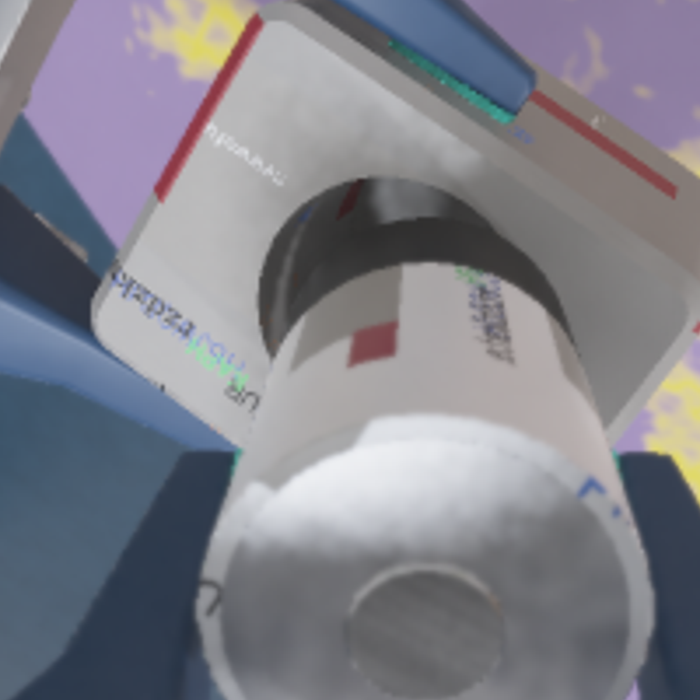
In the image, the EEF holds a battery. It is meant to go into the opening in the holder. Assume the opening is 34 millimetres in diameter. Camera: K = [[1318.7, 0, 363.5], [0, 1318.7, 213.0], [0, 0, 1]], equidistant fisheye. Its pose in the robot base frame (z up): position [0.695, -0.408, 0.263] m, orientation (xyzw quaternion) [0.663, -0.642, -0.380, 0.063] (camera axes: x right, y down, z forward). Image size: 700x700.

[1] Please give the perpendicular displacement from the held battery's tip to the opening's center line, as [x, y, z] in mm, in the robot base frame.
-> [2.4, 6.0, -0.1]
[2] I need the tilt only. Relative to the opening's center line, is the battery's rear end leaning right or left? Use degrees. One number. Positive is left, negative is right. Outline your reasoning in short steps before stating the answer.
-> Tip at (427, 356)
50 mm back along its center line: (425, 558)
If it were straight, that would be at (273, 549)
The difference has a component of 148.3 px right
At about 12.05 px/mm, that's 148.3 / 12.05 = 12.3 mm
Its rear end leans asin(12.3 / 50) = 14° that way, so its tip points left
=> -14
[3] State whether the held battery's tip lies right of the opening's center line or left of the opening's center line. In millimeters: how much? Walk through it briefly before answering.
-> Tip at (427, 356), opening at (390, 316)
Gap along the axis ≈ 5.3 mm
Pushed straight in, it lands at (438, 342)
Its miss has a component of 48.2 px right
Scale that way ≈ 8.17 px/mm
Offset = 48.2 / 8.17 = 5.9 mm
=> right, 5.9 mm
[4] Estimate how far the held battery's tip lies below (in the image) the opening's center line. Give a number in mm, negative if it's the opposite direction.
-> 2.6
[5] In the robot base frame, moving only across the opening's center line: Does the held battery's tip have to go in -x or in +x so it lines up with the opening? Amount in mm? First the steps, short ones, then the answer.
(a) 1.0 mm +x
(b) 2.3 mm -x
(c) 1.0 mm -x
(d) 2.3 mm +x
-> Move right ≈ -5.9 mm, along [0.01, -0.99, -0.17]
Move down in the image ≈ -2.6 mm, along [-0.91, -0.07, 0.40]
x: -5.9 × 0.01 + -2.6 × -0.91 = 2.3 mm
=> d
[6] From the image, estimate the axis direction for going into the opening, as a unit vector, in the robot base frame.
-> [-0.41, 0.15, -0.90]
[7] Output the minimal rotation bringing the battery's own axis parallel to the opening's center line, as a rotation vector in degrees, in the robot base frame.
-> [-13, -1, 6]
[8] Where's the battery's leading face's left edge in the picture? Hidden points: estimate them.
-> (284, 353)
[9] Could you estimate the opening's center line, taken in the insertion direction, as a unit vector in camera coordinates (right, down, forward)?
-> [0.29, -0.22, 0.93]
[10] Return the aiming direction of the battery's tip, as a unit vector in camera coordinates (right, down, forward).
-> [0.05, -0.22, 0.97]
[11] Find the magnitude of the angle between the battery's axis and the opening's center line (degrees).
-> 14 degrees
